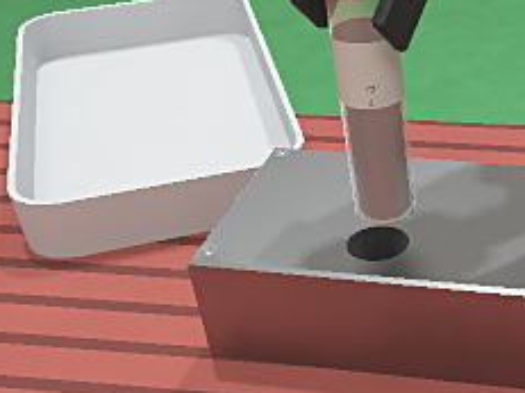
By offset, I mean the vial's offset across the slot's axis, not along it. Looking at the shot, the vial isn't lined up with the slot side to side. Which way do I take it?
Left
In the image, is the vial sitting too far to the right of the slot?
Yes
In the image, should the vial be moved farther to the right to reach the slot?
No
